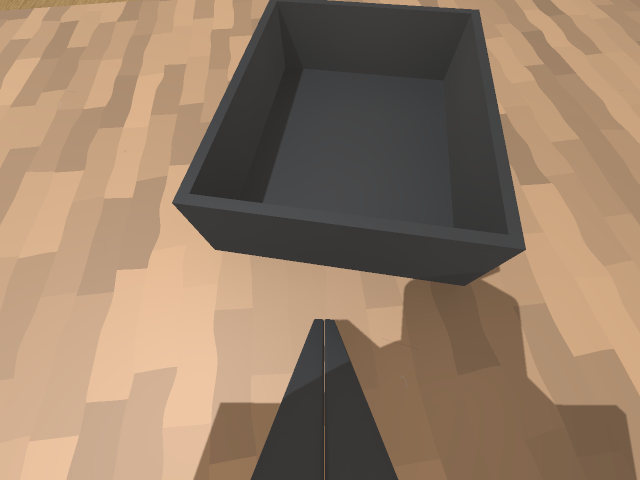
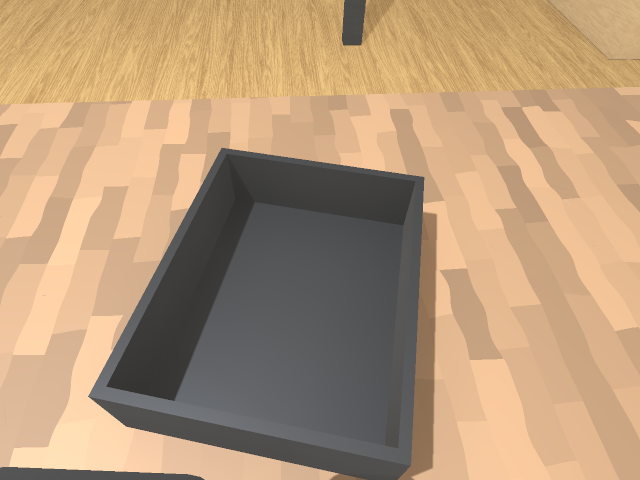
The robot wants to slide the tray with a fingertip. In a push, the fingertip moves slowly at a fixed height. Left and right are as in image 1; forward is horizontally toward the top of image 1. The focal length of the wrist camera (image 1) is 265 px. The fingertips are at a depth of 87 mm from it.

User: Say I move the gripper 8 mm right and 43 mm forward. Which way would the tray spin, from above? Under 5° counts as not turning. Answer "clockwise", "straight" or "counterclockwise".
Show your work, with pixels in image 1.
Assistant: The push goes from (324, 337) to (342, 222).
In image 1, it goes mostly up.
The center of mass is at (353, 132). Projected to the push's height, it's at (353, 137).
The push's line passes through the center of mass.
Pushing up, through the center of mass, slides it with almost no turn.
Answer: straight
